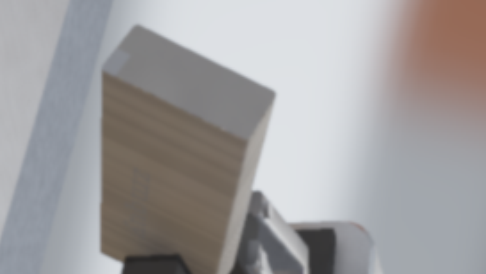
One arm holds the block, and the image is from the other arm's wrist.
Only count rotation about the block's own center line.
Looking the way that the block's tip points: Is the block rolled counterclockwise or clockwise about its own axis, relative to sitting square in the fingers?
counterclockwise
